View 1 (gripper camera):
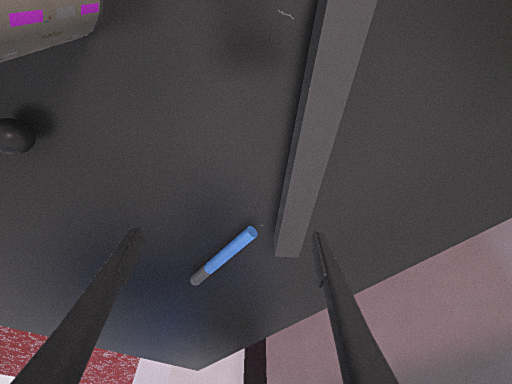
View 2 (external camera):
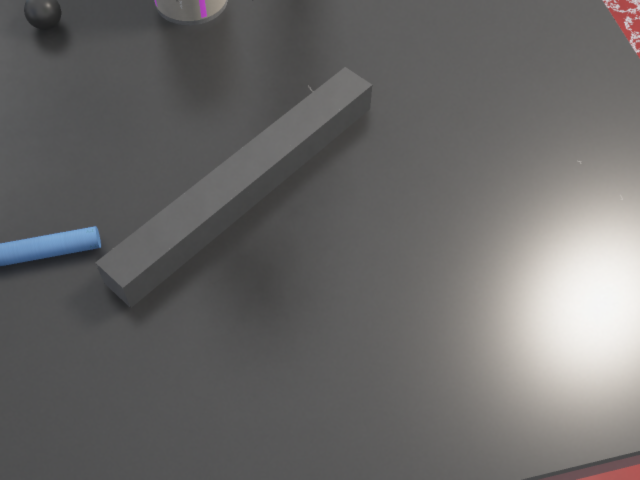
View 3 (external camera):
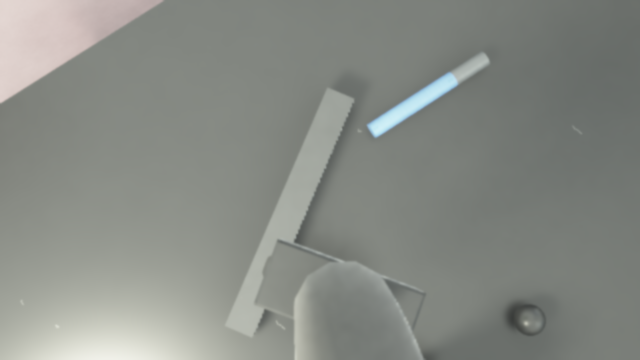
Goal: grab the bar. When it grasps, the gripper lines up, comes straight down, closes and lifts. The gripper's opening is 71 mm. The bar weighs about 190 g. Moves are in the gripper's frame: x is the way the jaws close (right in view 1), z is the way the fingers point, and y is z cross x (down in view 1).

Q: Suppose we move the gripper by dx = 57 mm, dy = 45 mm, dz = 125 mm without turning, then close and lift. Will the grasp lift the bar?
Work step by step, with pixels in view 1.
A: Open fingertips: (265, 163) and (342, 165)
Their height above the table: 19 mm
Way in: clear.
The fingers overlap it by 9 mm from their tips.
Width at the pads: 29 mm
Once gripped, the pads press on it head-on.
Weight: about 190 g
Center of mass: (306, 162), 1 mm horizontally from the middle of where it's gripped
The pads can hold that.
Answer: Yes
